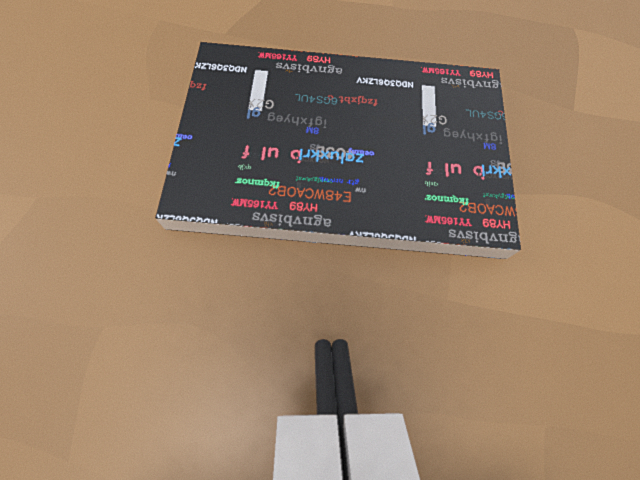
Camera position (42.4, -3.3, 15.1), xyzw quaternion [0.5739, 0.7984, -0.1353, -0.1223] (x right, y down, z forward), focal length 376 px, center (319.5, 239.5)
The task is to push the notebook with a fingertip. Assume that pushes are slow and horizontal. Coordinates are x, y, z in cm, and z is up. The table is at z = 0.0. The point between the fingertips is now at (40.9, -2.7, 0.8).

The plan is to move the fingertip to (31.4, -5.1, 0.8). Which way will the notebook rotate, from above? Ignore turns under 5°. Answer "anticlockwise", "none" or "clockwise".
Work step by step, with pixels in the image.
The push goes from (331, 346) to (343, 127).
In the image, it goes mostly up.
The center of mass is at (343, 143).
The push's line passes through the center of mass.
Pushing up, through the center of mass, slides it with almost no turn.
Answer: none
